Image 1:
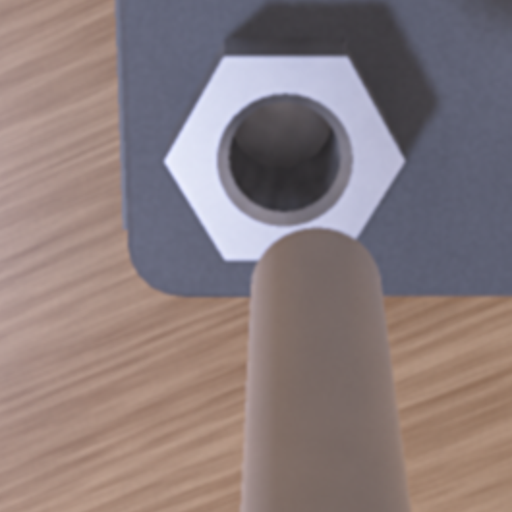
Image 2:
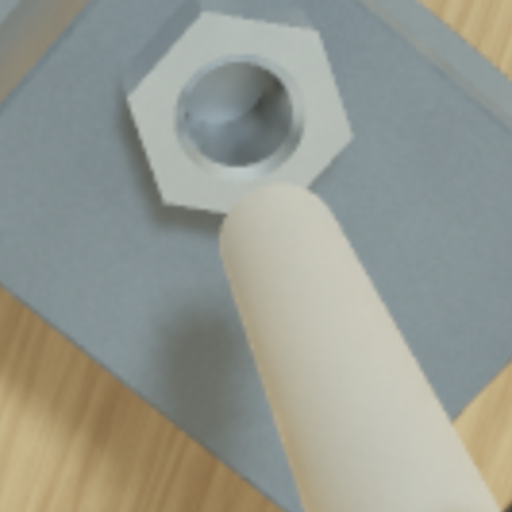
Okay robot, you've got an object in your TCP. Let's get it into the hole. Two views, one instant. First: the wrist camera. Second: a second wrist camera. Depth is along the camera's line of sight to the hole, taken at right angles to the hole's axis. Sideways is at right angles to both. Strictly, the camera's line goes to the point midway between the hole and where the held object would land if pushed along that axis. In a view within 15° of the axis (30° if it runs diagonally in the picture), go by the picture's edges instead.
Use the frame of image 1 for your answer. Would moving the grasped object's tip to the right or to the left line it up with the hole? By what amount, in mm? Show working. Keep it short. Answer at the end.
Leading end at [315, 287], hole at [284, 161]
Gap along the axis ≈ 42.3 mm
Pushed straight in, it lands at [302, 167]
Its miss has a component of 16.8 px to the right
Scale that way ≈ 8.5 px/mm
Offset = 16.8 / 8.5 = 2.0 mm
Answer: Left, 2.0 mm
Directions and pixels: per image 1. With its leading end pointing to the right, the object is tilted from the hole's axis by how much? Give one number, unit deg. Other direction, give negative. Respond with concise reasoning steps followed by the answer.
Leading end at [315, 287]
30 mm back along its center line: [322, 441]
If it were straight, that would be at [331, 419]
The difference has a component of 10.4 px to the left
At about 13.05 px/mm, that's 10.4 / 13.05 = 0.8 mm
Its rear end leans asin(0.8 / 30) = 2° that way, so its leading end points to the right
Answer: 2
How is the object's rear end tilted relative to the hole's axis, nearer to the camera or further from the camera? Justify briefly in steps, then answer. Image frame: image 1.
If it were straight, the object would be seen about 20° from end-on
It's seen about 23° from end-on
Its rear end leans 23 - 20 = 3° further from the camera, so its leading end points nearer to the camera
Answer: Further
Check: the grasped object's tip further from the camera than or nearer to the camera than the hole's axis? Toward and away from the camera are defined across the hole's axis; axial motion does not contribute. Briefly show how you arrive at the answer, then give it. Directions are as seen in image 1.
Image 1: leading end at [315, 287], hole at [284, 161]
Image 2: leading end at [279, 242], hole at [240, 117]
Let g be the gap along the axis, d the offset away from image 1's camera, and s the offset to the right in image 1
s ≈ 2.0 mm
In image 1 it looks 11.9 mm out along the axis: 0.26 g + 0.97 d - 0.02 s = 11.9
In image 2 it looks 12.9 mm out along the axis: 0.3 g - 0.84 d + 0.45 s = 12.9
Solving: g = 42.5 mm, d = 0.9 mm
Answer: Further
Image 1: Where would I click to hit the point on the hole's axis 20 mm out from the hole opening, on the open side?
[288, 210]
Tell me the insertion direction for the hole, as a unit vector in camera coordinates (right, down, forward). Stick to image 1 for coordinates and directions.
[0.00, -0.40, 0.91]
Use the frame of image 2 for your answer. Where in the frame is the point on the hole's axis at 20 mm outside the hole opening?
[264, 166]
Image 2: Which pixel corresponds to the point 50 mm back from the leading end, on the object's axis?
[360, 425]
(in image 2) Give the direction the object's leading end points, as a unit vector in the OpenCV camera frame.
[0.04, -0.18, 0.98]
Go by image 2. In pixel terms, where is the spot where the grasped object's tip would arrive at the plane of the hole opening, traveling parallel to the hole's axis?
[224, 126]
